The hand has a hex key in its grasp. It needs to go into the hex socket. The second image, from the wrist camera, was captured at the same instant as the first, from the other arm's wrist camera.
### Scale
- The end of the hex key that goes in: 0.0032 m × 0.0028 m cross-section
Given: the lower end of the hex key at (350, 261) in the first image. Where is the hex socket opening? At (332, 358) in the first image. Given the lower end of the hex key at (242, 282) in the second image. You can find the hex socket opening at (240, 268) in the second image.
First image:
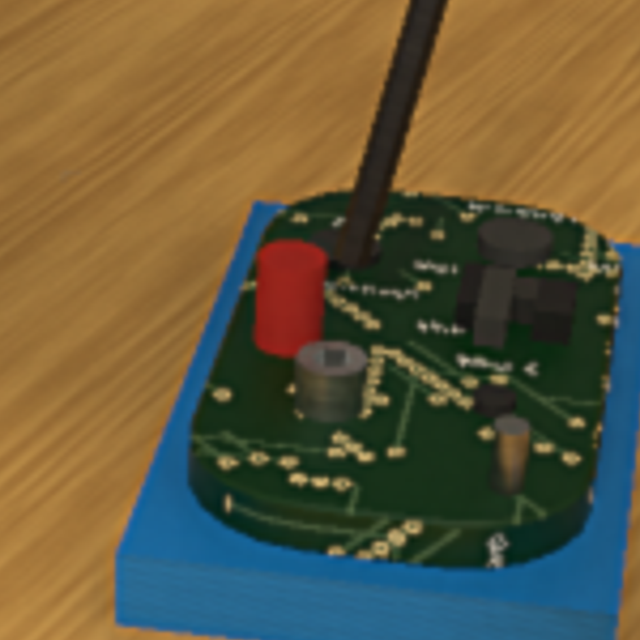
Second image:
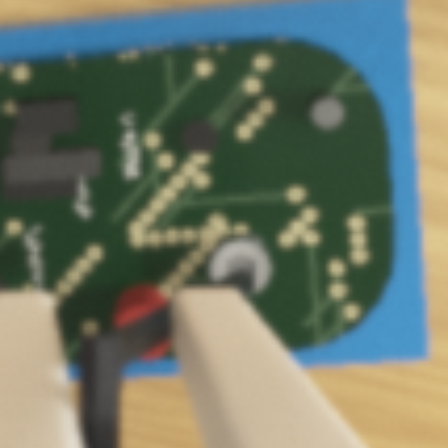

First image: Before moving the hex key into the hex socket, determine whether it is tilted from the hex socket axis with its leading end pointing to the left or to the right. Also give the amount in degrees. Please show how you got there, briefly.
Leading end at (350, 261)
20 mm back along its center line: (414, 50)
If it were straight, that would be at (363, 51)
The difference has a component of 51.0 px to the right
At about 11.74 px/mm, that's 51.0 / 11.74 = 4.3 mm
Its back end leans asin(4.3 / 20) = 12° that way, so its leading end points to the left
Answer: 12° left
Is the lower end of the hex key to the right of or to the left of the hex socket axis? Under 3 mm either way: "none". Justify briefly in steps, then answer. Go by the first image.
Leading end at (350, 261), hex socket at (332, 358)
Gap along the axis ≈ 9.8 mm
Pushed straight in, it lands at (343, 358)
Its miss has a component of 11.7 px to the right
Scale that way ≈ 11.14 px/mm
Offset = 11.7 / 11.14 = 1.1 mm
Answer: none
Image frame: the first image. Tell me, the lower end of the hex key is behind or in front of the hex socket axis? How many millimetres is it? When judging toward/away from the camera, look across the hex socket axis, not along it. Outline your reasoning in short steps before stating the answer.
The first image: leading end at (350, 261), hex socket at (332, 358)
The second image: leading end at (242, 282), hex socket at (240, 268)
Let g be the gap along the axis, d the offset away from the first image's camera, and s the offset to the right in the first image
s ≈ 1.0 mm
In the first image it looks 8.6 mm out along the axis: 0.88 g + 0.48 d = 8.6
In the second image it looks -0.1 mm across the axis (right is positive): -1.0 d - 0.01 s = -0.1
Solving: g = 9.7 mm, d = 0.1 mm
Answer: 0.1 mm behind
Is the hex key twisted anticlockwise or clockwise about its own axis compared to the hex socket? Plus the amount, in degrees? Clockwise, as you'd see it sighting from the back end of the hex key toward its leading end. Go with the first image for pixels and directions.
Hard to tell from this view: probably between 30° clockwise and 4° anticlockwise. I'd look again from closer, or from another side.
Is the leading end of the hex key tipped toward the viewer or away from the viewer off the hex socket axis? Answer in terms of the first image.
Toward
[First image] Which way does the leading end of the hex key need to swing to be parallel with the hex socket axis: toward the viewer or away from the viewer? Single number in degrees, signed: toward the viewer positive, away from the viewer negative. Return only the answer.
-7
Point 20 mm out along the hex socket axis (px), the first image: (344, 155)
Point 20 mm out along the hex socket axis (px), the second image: (249, 317)
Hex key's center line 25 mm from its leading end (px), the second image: (210, 299)
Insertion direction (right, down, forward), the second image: [0.19, -0.20, 0.96]
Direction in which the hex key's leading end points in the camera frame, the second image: [0.35, -0.01, 0.94]
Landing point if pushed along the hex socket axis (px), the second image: (237, 260)
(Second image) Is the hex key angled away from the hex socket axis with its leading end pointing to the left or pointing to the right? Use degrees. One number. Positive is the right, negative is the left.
10
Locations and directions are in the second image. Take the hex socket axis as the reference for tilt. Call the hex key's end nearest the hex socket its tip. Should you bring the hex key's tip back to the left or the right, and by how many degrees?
The left, 10°
